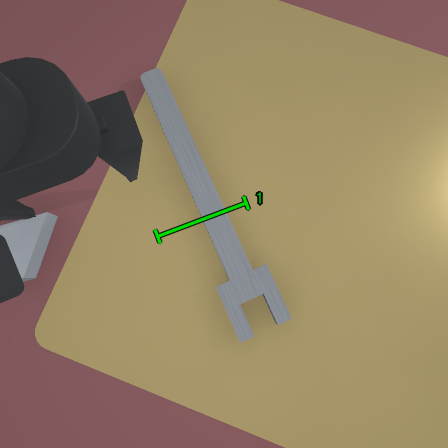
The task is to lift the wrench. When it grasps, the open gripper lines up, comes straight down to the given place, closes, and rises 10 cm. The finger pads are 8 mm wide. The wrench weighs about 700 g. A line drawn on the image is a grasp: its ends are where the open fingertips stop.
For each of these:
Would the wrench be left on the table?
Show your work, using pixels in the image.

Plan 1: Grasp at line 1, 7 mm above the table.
Open fingertips: (157, 236) and (246, 203)
Way in: clear.
The fingers overlap it by 6 mm from their tips.
Width at the pads: 21 mm
Once gripped, the pads press on it head-on.
Weight: about 700 g
Center of mass: (209, 205), 10 mm horizontally from the middle of where it's gripped
The pads can hold that.
Answer: No
